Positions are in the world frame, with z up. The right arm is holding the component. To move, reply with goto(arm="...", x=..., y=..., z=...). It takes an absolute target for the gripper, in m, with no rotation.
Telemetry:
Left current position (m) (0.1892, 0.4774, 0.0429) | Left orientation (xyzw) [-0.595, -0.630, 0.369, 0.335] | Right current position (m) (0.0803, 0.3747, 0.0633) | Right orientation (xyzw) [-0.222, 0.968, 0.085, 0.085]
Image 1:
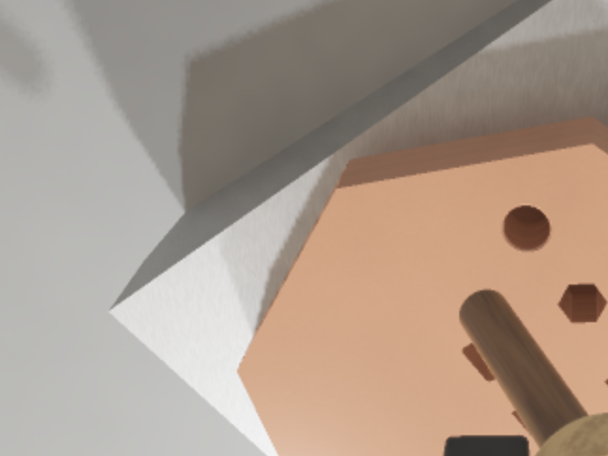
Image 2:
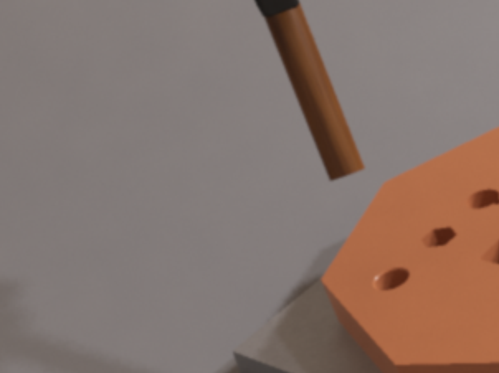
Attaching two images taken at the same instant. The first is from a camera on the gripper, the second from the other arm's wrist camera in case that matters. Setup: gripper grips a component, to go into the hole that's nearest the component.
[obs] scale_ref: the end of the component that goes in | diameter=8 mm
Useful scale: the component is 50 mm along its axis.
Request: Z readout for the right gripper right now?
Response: 0.0633
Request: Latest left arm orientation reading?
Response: [-0.595, -0.630, 0.369, 0.335]
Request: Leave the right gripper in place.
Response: goto(arm="right", x=0.0803, y=0.3747, z=0.0633)
